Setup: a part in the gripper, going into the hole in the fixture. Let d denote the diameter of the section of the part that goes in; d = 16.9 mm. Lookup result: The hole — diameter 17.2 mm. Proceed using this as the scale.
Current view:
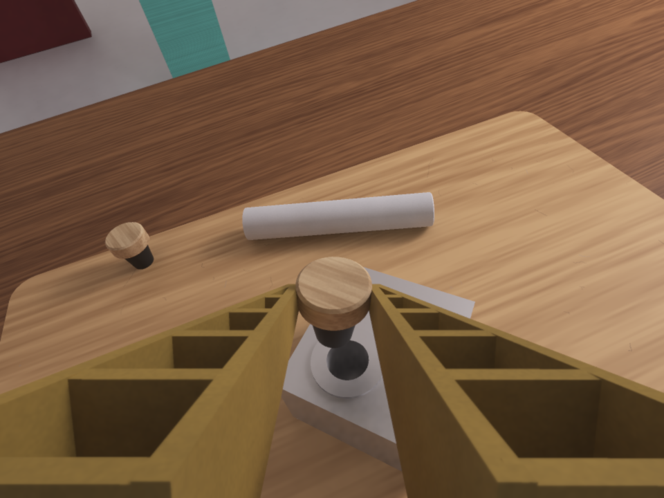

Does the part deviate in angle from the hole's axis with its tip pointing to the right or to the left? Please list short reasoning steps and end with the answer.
Tip at (333, 332)
20 mm back along its center line: (333, 295)
If it were straight, that would be at (326, 301)
The difference has a component of 8.5 px to the right
At about 3.14 px/mm, that's 8.5 / 3.14 = 2.7 mm
Its top leans asin(2.7 / 20) = 8° that way, so its tip points to the left
Answer: Left
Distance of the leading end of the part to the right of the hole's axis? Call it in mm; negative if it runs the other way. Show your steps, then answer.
Tip at (333, 332), hole at (347, 359)
Gap along the axis ≈ 24.5 mm
Pushed straight in, it lands at (341, 362)
Its miss has a component of 6.9 px to the left
Scale that way ≈ 2.49 px/mm
Offset = 6.9 / 2.49 = 2.8 mm
Answer: -2.8
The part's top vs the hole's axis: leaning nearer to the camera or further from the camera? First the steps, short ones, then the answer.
If it were straight, the part would be seen about 30° from end-on
It's seen about 35° from end-on
Its top leans 35 - 30 = 5° further from the camera, so its tip points nearer to the camera
Answer: Further
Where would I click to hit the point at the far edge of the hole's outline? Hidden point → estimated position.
(343, 340)
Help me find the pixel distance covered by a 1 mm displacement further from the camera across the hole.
2.3
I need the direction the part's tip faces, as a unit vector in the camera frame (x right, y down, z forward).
[0.00, 0.73, 0.68]
